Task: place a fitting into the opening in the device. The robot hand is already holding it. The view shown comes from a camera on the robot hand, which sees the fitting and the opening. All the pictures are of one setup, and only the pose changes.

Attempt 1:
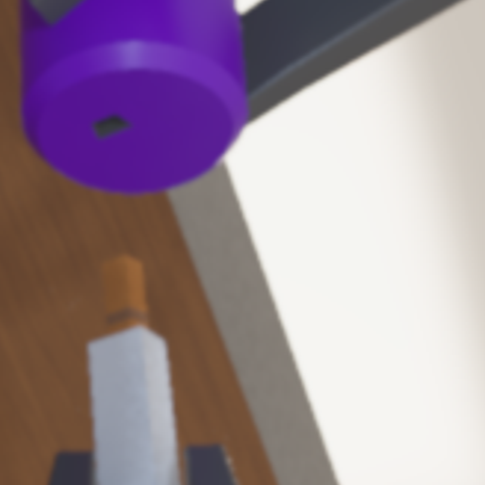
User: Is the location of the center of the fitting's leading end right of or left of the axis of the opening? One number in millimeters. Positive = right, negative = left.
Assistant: 1
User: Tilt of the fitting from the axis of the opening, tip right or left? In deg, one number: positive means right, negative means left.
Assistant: -2

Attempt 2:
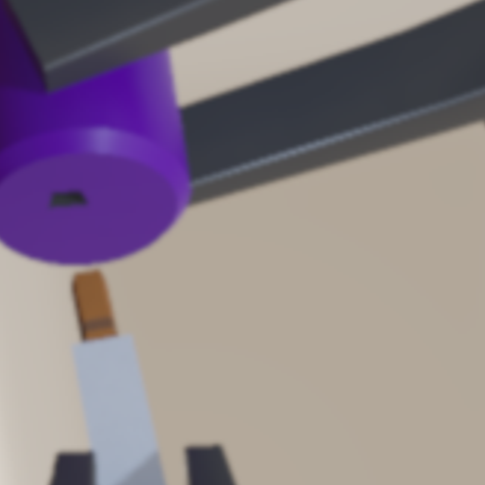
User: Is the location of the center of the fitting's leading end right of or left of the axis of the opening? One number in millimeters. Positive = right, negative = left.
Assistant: 2
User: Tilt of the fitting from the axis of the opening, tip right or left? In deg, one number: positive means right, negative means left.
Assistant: -5

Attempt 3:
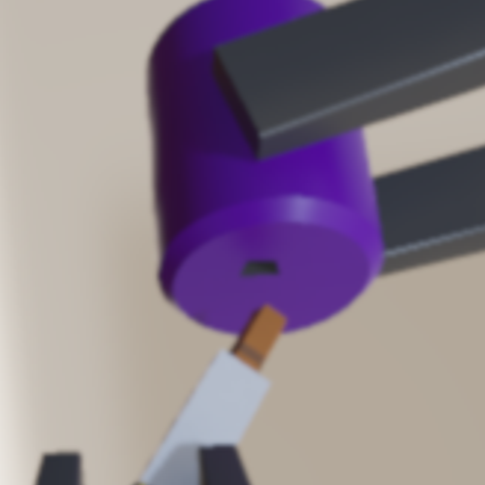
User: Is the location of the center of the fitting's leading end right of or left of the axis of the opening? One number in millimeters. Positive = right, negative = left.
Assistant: 1
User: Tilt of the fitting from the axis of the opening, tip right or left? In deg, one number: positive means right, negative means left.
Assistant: 29

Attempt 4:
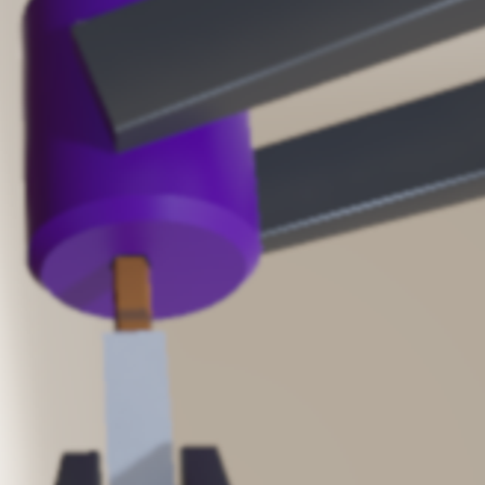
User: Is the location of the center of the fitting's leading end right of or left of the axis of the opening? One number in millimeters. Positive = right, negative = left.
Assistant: 0
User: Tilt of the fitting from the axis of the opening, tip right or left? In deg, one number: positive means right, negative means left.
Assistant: 0

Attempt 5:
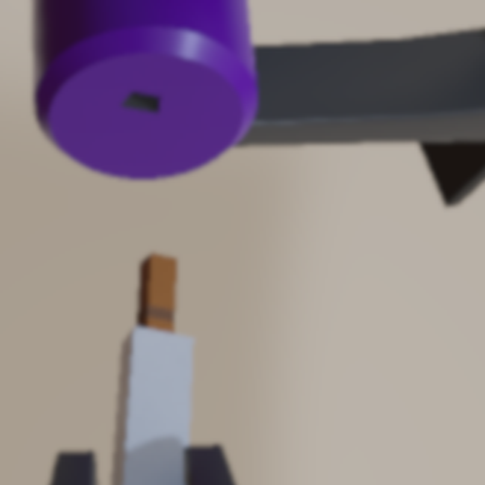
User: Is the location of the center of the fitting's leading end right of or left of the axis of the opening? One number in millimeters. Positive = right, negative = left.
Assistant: 1
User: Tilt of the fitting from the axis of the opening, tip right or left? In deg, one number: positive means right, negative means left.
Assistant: 6
